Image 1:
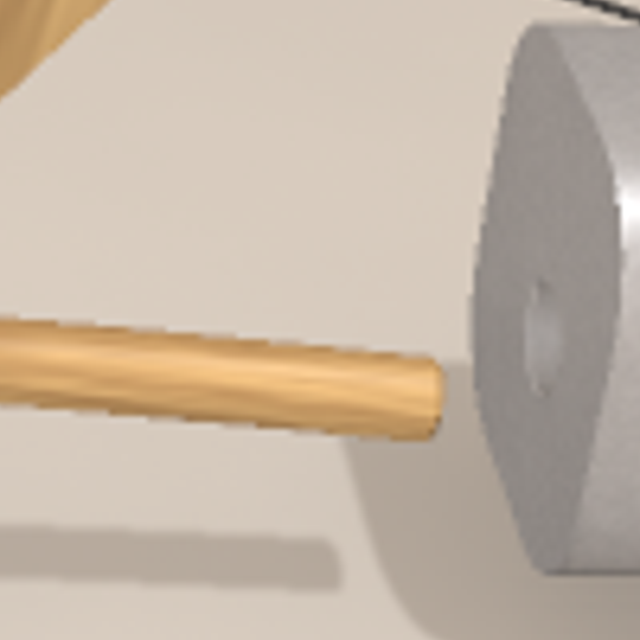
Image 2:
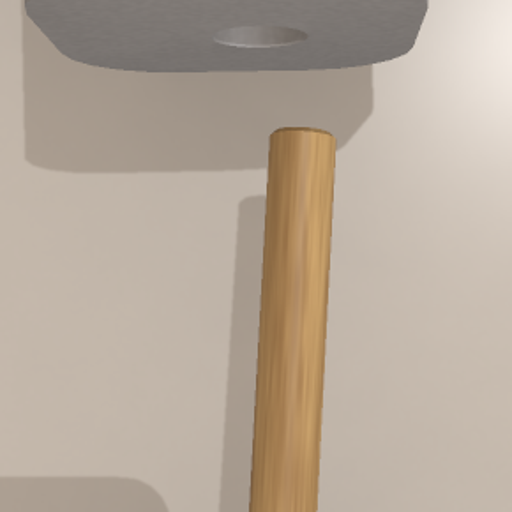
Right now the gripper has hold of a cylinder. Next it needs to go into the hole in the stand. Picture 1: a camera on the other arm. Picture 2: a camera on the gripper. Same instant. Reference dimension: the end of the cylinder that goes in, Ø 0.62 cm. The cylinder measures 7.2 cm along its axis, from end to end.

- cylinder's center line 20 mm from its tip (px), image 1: [158, 374]
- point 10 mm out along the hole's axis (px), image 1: [408, 338]
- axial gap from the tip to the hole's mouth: 8.4 mm
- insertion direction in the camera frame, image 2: [-0.02, -1.00, 0.01]
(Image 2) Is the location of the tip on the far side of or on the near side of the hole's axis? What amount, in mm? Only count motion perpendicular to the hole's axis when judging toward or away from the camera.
2.7 mm to the far side
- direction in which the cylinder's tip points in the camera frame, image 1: [1.00, 0.07, 0.06]
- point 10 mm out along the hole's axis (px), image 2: [262, 147]
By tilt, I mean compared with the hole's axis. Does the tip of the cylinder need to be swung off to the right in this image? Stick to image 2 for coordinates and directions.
No.
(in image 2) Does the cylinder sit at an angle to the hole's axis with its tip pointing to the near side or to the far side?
far side
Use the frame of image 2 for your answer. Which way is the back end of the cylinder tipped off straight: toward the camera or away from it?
The back end is tipped toward the camera.
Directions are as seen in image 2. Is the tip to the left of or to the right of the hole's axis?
right
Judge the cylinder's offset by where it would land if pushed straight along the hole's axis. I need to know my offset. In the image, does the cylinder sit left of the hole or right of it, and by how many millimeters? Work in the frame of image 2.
Right of it, 3.8 mm
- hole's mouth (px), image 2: [259, 37]
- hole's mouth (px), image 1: [542, 339]
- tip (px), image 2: [303, 133]
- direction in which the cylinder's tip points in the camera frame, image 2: [0.05, -1.00, 0.07]
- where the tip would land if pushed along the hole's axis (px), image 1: [548, 401]
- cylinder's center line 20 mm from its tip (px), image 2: [291, 347]
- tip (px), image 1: [435, 400]
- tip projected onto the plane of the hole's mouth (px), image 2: [301, 43]
